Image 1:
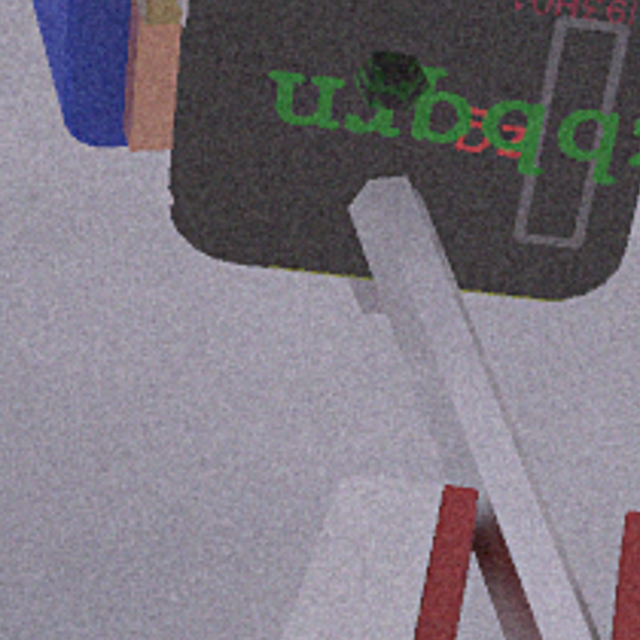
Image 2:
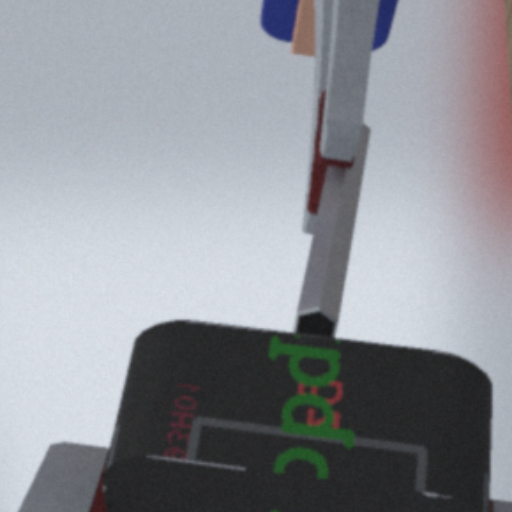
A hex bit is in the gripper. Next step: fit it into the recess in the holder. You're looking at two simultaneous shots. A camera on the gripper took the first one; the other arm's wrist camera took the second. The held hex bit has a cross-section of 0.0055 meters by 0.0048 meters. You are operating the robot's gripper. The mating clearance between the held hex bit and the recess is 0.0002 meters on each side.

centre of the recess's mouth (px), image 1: (391, 81)
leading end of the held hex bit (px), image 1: (384, 200)
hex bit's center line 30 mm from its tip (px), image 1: (502, 507)
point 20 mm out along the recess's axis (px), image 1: (380, 243)
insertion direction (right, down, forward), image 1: [0.05, -0.60, 0.80]
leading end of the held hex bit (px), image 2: (315, 327)
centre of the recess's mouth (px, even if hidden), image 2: (283, 417)
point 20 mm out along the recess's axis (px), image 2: (303, 270)
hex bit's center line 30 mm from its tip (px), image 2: (341, 190)
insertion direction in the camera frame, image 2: [-0.16, 0.79, -0.59]
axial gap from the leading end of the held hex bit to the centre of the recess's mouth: 12.3 mm
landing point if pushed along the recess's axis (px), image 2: (303, 420)
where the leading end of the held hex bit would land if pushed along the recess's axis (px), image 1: (390, 104)
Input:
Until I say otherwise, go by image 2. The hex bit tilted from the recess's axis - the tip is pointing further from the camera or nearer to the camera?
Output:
nearer
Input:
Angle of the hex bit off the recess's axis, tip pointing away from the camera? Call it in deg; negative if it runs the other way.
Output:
-17
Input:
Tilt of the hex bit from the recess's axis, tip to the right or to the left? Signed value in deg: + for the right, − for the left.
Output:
-2
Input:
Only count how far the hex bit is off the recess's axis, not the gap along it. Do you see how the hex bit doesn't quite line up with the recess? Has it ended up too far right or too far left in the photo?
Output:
It's ended up too far right.
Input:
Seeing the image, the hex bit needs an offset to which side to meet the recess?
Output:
The left
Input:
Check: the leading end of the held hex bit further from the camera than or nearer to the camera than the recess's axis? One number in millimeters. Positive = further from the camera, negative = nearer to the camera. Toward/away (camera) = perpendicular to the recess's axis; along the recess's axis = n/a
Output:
0.2
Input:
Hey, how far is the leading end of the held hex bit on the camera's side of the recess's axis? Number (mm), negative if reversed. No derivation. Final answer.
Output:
-0.2
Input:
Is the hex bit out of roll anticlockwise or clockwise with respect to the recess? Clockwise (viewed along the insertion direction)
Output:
anticlockwise
